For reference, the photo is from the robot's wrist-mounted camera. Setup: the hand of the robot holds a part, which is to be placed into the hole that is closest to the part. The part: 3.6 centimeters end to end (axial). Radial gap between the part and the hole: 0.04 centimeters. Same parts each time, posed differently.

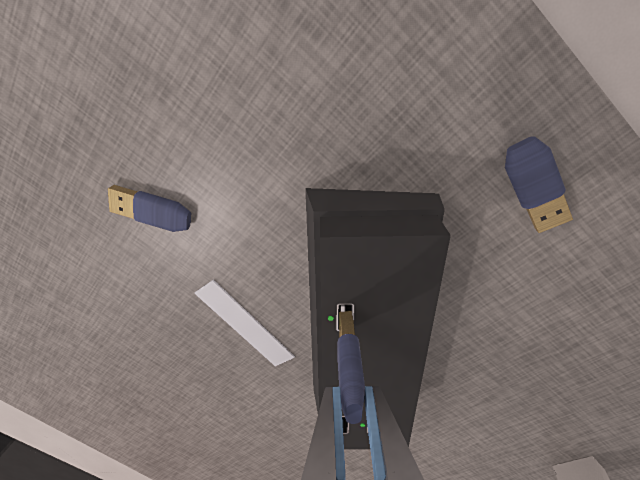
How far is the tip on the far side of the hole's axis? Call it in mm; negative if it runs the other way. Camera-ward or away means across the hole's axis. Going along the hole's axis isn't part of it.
0.0

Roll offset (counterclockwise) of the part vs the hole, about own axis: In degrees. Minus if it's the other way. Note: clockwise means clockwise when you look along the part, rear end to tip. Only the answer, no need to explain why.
0

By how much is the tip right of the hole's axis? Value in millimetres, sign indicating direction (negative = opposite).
0.0
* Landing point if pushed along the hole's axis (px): [345, 317]
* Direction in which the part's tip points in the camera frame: [0.00, -0.51, 0.86]
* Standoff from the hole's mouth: 2.9 mm

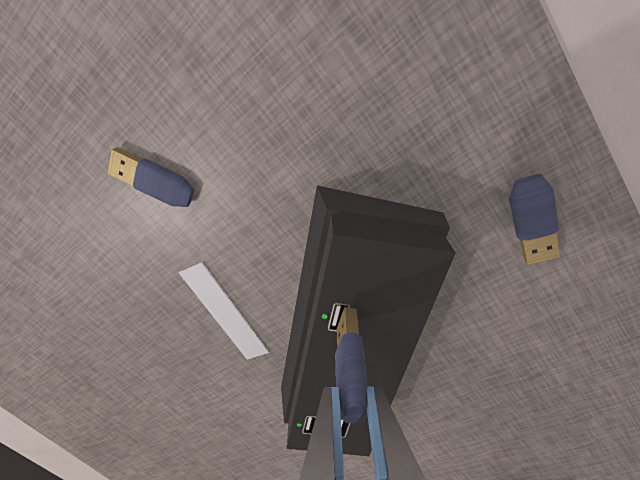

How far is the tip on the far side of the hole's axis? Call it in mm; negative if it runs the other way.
-2.8

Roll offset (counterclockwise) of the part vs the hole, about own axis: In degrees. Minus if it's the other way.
-2

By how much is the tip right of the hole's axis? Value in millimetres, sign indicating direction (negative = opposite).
2.8
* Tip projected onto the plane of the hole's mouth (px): [345, 311]
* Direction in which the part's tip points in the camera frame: [0.01, -0.57, 0.82]
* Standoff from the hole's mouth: 4.0 mm

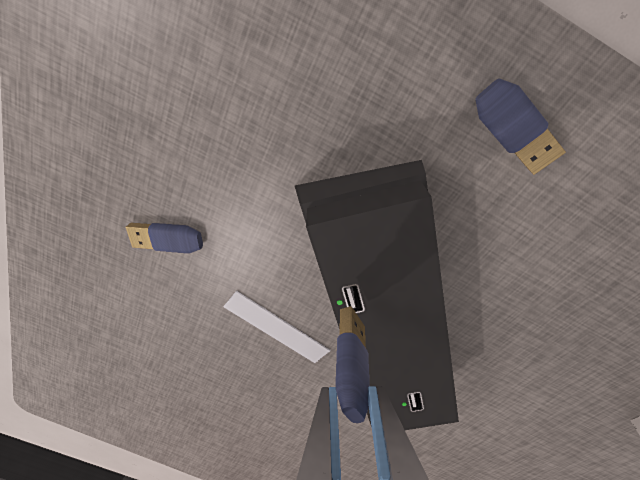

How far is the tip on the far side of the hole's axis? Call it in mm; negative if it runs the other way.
1.1

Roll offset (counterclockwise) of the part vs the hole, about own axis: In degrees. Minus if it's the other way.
13

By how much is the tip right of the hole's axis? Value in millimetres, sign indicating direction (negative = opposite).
-1.1
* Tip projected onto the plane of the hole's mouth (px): [350, 301]
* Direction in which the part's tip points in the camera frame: [0.07, -0.59, 0.80]
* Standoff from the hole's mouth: 8.9 mm
